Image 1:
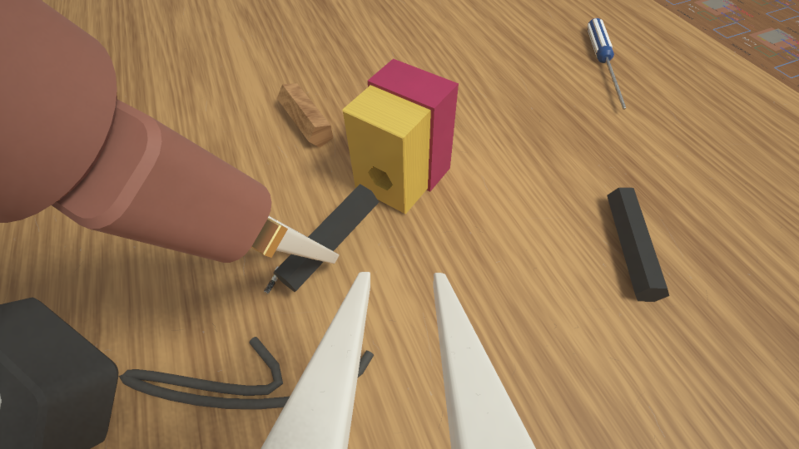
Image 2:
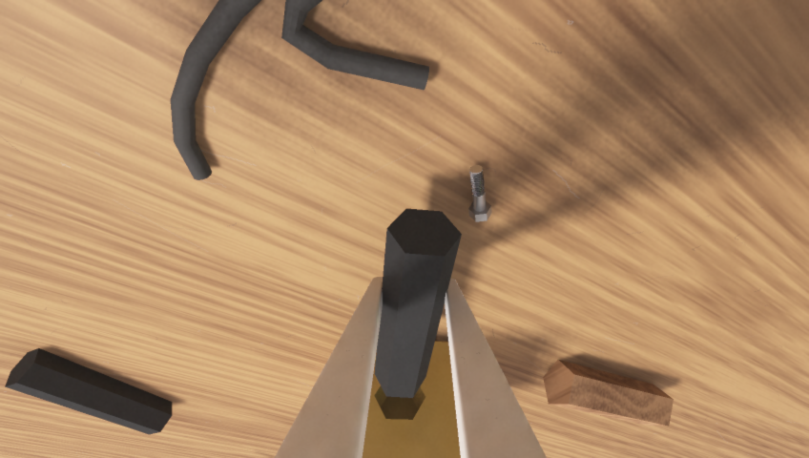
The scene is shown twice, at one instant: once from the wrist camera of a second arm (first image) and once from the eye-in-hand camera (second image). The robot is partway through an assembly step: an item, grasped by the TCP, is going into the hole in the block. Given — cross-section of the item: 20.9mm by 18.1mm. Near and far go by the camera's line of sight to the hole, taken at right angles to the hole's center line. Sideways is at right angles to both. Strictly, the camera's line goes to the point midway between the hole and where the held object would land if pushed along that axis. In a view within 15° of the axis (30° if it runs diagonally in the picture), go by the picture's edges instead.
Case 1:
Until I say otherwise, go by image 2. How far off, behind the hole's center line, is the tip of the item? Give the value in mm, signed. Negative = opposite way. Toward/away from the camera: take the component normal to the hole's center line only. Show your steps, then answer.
Image 2: tip at (400, 375), hole at (400, 396)
Image 1: tip at (367, 195), hole at (380, 178)
Let g be the gap along the axis, d the offset away from image 2's camera, and s the offset to the right in image 2
s ≈ -0.4 mm
In image 2 it looks 7.7 mm out along the axis: 0.36 g + 0.93 d = 7.7
In image 1 it looks 14.3 mm out along the axis: 0.86 g + 0.45 d + 0.25 s = 14.3
Solving: g = 15.6 mm, d = 2.3 mm
Answer: 2.3
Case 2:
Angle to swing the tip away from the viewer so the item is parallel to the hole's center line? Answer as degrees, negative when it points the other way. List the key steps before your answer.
Tip at (400, 375)
50 mm back along its center line: (413, 299)
If it were straight, that would be at (404, 309)
The difference has a component of 10.9 px away from the viewer
At about 2.66 px/mm, that's 10.9 / 2.66 = 4.1 mm
Its rear end leans asin(4.1 / 50) = 5° that way, so its tip points toward the viewer
Answer: 5
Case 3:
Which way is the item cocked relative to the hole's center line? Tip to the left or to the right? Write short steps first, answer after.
Tip at (400, 375)
50 mm back along its center line: (413, 299)
If it were straight, that would be at (404, 309)
The difference has a component of 8.1 px to the right
At about 3.11 px/mm, that's 8.1 / 3.11 = 2.6 mm
Its rear end leans asin(2.6 / 50) = 3° that way, so its tip points to the left
Answer: Left
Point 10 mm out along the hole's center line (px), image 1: (371, 187)
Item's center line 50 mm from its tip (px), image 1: (318, 246)
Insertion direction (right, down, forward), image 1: [0.57, -0.67, 0.47]
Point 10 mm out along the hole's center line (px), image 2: (400, 386)
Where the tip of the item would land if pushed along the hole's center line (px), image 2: (399, 390)
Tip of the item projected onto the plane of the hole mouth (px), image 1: (380, 181)
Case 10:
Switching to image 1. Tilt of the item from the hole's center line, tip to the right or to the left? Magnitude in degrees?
0 deg
